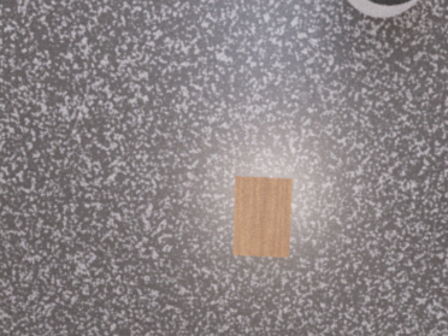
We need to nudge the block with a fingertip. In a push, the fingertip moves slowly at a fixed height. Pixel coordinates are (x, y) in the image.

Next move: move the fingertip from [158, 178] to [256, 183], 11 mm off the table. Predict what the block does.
It slides, and turns clockwise by about 30° (seen from above).
